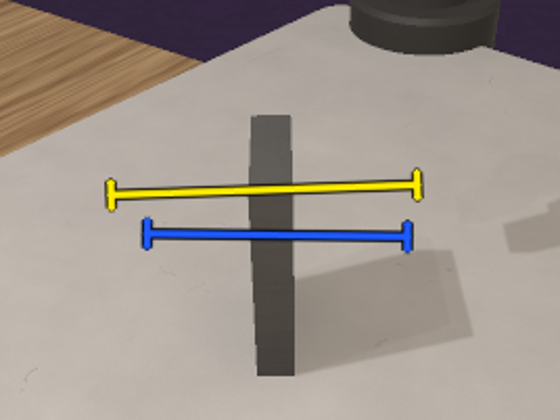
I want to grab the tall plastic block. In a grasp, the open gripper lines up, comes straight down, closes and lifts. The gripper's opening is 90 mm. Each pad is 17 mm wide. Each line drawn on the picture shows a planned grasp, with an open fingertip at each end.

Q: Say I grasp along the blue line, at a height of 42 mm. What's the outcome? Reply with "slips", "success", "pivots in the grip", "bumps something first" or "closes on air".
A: success
